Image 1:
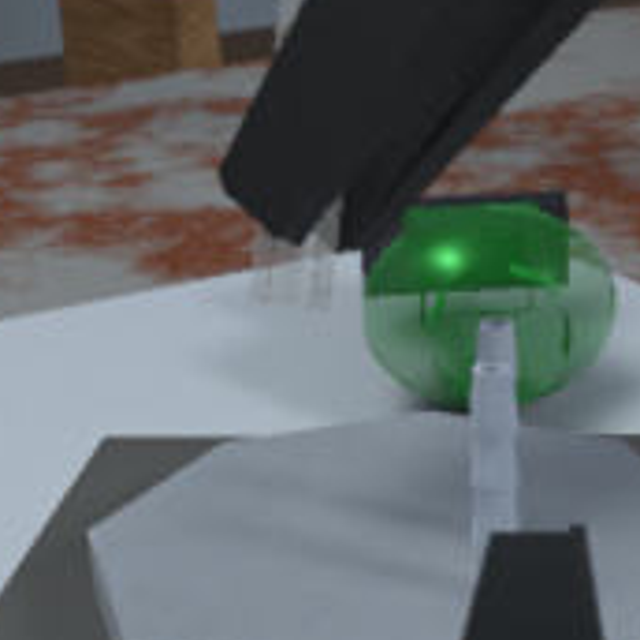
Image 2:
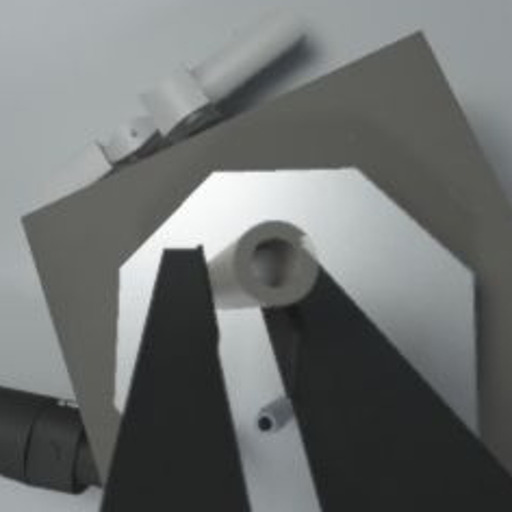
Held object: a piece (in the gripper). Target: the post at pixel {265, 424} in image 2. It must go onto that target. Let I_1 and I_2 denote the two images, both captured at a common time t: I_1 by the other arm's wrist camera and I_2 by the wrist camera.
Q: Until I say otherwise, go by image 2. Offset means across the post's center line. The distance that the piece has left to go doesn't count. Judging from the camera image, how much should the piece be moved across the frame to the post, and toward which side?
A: 5.9 mm toward the right

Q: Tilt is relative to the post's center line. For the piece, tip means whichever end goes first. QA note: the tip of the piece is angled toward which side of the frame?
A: Left

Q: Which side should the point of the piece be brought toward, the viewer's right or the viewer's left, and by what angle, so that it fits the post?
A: The viewer's right, 20°

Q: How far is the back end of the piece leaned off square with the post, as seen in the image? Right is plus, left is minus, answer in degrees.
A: 20°

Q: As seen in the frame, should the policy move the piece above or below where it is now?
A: Below

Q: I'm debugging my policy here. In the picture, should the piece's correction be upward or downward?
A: Downward
